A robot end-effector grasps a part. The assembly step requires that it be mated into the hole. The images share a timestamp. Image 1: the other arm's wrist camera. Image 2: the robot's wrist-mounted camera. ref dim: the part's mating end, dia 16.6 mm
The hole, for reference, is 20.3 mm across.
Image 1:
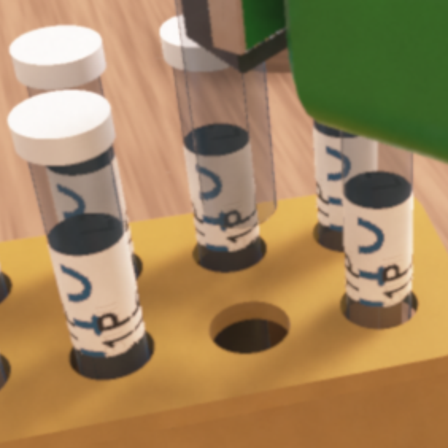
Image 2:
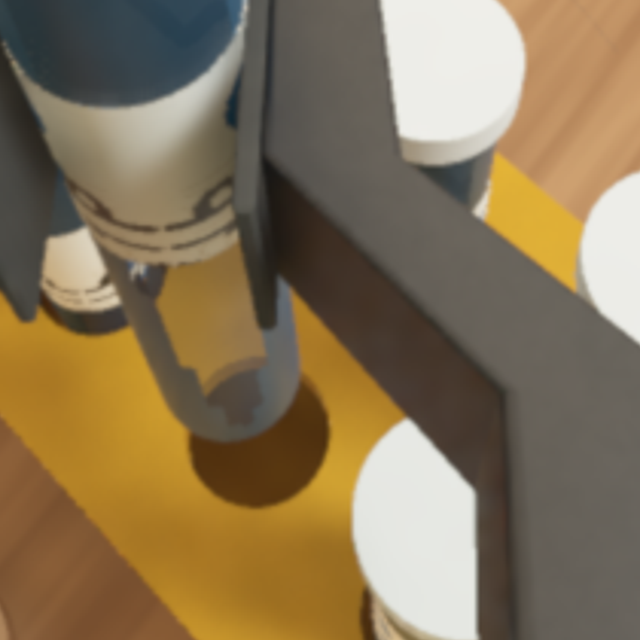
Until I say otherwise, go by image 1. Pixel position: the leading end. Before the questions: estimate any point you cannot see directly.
(240,210)
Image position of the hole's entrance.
(249,326)
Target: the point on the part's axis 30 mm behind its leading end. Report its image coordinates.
(227,91)
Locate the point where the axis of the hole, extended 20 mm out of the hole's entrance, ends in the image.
(242,263)
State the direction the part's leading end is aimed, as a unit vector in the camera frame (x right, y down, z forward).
[-0.01, 0.80, 0.60]
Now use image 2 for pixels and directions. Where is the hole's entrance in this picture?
(257,430)
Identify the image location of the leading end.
(229,369)
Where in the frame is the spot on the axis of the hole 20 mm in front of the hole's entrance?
(246,391)
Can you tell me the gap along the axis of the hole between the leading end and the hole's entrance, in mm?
36.2 mm
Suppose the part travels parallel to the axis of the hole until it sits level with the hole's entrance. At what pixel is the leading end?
(252,443)
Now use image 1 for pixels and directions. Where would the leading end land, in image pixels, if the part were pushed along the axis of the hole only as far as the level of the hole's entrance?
(253,330)
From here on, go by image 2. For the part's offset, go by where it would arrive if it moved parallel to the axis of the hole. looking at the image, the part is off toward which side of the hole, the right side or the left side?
the left side
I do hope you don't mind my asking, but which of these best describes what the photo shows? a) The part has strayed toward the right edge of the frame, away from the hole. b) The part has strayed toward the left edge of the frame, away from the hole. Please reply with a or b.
b
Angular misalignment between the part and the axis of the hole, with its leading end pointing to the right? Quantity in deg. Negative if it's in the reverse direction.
0
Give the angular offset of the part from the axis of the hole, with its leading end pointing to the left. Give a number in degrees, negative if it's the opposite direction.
0
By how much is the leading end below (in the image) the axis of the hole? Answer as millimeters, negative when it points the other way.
1.7
